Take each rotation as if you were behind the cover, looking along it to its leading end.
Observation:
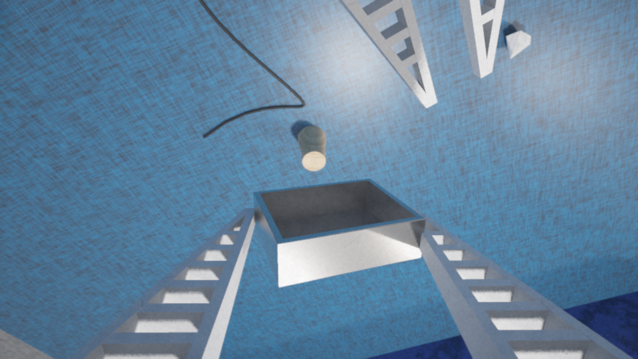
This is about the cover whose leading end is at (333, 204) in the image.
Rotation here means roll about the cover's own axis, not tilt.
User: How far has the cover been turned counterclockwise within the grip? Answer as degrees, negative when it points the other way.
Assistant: -18.4
